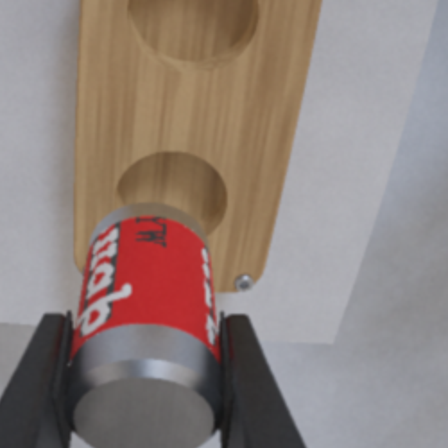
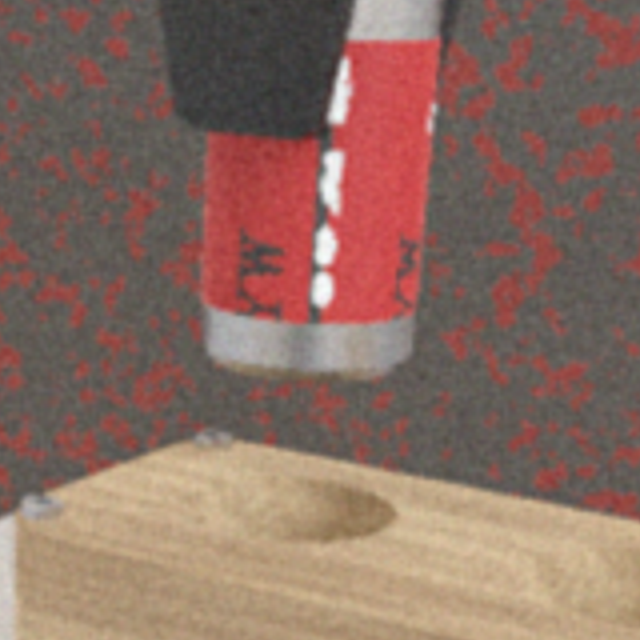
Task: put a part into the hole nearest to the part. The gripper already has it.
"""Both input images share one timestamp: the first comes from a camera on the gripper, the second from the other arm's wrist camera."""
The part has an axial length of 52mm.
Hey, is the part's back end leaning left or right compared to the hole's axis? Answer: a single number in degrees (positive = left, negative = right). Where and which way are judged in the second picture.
0

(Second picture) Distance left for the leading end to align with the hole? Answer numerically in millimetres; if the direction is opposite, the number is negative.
+1

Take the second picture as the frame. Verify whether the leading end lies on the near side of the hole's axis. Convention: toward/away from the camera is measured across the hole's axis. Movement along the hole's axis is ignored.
no

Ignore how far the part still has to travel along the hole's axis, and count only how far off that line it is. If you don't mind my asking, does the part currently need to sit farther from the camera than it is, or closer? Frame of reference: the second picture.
closer
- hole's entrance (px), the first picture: (171, 201)
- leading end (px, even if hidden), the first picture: (149, 248)
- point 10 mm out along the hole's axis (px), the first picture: (171, 222)
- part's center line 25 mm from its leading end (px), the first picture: (146, 320)
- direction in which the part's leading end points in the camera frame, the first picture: [-0.02, -0.61, 0.80]
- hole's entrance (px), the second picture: (288, 507)
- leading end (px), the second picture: (304, 360)
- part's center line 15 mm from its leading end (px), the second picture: (311, 246)
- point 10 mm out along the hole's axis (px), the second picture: (293, 435)
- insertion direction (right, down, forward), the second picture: [-0.03, 0.91, 0.41]
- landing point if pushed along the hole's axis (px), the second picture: (295, 496)
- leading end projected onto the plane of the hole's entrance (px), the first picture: (151, 206)

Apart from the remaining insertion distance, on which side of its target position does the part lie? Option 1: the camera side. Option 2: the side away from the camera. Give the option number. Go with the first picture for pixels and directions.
2
